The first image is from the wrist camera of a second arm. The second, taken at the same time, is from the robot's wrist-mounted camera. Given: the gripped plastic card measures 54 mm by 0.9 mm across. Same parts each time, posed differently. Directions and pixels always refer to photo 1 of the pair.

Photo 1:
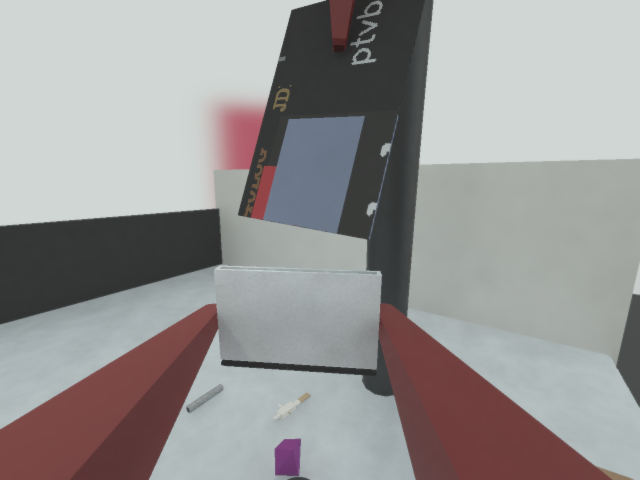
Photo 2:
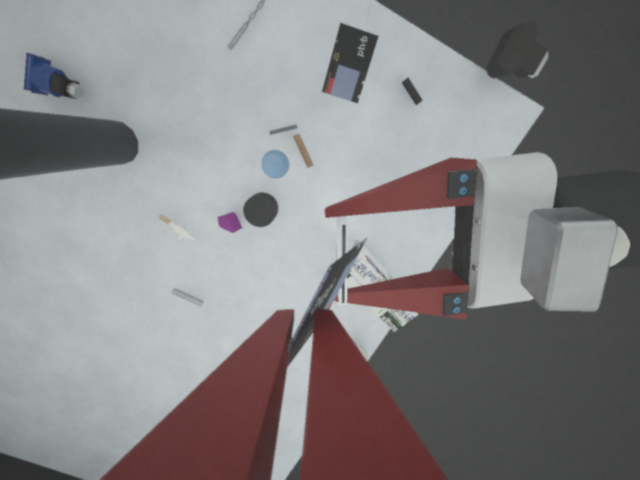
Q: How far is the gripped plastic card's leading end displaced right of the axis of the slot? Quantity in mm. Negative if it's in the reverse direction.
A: -0.6

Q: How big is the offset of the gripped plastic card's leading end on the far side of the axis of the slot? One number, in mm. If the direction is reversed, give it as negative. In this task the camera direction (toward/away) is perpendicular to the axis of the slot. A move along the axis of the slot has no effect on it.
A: +0.1

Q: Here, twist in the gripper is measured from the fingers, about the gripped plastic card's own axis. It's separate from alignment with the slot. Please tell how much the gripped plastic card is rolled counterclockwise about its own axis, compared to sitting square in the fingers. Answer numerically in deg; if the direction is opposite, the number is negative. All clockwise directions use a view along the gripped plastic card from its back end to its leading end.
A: -27.3

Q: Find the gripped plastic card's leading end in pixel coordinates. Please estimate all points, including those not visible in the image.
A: (294, 226)

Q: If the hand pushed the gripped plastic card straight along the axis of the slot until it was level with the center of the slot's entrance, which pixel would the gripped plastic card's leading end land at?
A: (295, 270)

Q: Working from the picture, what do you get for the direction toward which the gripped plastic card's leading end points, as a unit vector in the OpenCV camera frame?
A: [-0.24, 0.97, -0.06]

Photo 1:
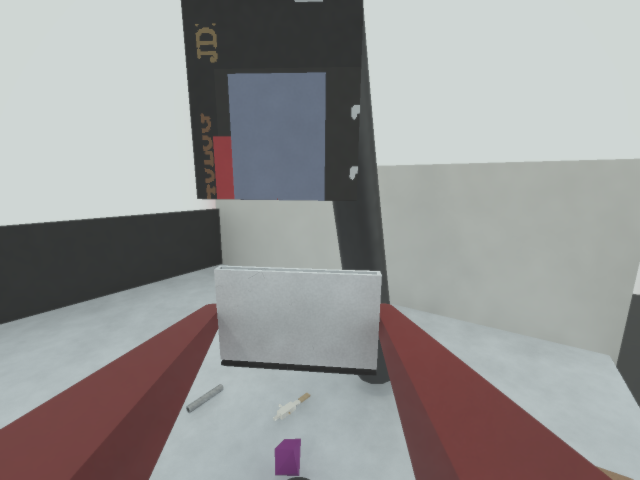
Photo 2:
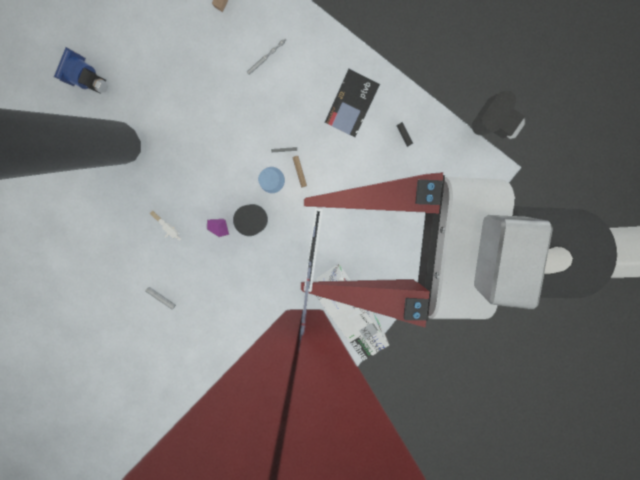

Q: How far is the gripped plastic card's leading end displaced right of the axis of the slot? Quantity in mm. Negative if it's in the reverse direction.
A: -6.8

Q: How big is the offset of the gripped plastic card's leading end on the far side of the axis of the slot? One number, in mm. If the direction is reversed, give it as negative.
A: +1.9

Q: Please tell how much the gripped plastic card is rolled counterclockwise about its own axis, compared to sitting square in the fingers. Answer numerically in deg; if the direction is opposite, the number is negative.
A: -6.9

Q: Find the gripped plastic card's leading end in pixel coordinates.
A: (275, 200)

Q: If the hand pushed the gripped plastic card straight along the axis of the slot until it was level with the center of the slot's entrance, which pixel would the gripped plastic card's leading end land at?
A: (277, 269)

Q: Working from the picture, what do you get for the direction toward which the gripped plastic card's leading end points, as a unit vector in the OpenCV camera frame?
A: [-0.01, 0.98, 0.21]
